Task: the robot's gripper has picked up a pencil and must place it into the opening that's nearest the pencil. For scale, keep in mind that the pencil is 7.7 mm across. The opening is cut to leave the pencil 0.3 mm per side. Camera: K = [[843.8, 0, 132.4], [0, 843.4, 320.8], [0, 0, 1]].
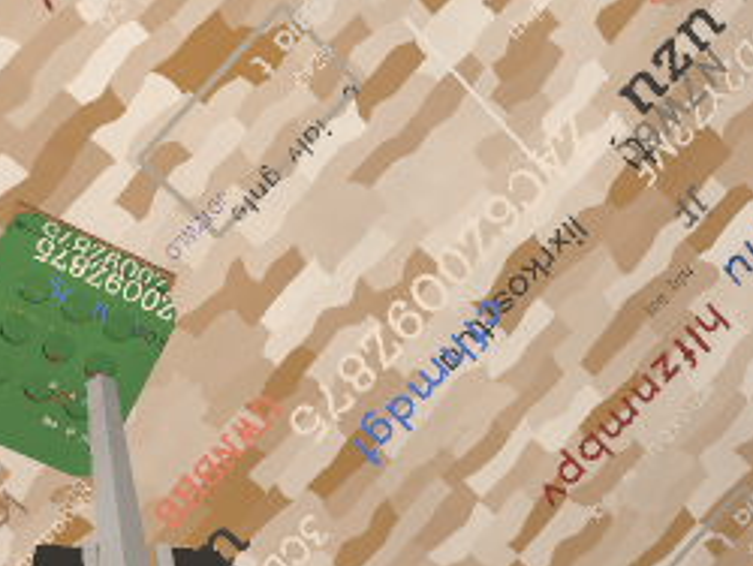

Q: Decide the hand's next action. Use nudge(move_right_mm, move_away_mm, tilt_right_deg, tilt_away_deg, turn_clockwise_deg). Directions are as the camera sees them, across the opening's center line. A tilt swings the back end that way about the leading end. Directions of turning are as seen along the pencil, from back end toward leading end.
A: nudge(0.3, 0.8, -2, 3, 0)
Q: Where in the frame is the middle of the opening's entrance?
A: x=100, y=366
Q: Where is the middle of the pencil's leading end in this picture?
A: x=99, y=372
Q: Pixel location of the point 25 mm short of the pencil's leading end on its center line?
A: x=102, y=401
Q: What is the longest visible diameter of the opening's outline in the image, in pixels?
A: 32
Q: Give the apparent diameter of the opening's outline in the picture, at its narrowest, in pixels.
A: 30
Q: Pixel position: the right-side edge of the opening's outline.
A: x=116, y=366
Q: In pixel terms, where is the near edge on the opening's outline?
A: x=100, y=351
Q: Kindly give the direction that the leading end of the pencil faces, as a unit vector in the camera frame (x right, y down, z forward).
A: [-0.07, -0.20, 0.98]
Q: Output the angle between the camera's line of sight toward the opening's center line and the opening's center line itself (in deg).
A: 18
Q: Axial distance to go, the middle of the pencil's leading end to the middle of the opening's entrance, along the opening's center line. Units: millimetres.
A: Unclear at this size: probably 0 to 14 mm. A closer look would help.
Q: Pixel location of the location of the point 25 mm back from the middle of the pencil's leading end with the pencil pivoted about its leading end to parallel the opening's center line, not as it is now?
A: x=99, y=408
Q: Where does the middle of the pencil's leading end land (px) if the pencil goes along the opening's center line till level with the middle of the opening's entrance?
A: x=99, y=363
